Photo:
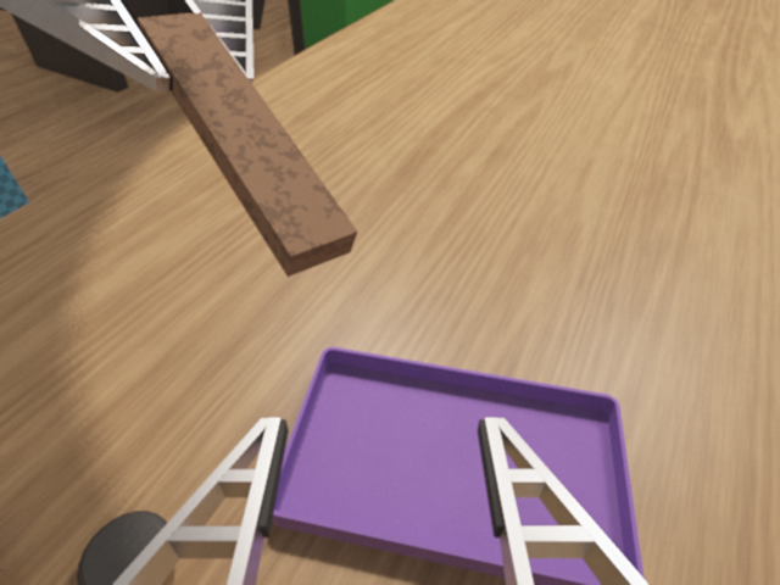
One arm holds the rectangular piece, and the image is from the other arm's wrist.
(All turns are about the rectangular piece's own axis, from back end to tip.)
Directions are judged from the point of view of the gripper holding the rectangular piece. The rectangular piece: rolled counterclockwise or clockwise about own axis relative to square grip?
Clockwise
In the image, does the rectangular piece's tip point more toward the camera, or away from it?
Toward
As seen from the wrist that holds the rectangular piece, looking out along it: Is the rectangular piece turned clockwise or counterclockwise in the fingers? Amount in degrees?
10.6° clockwise
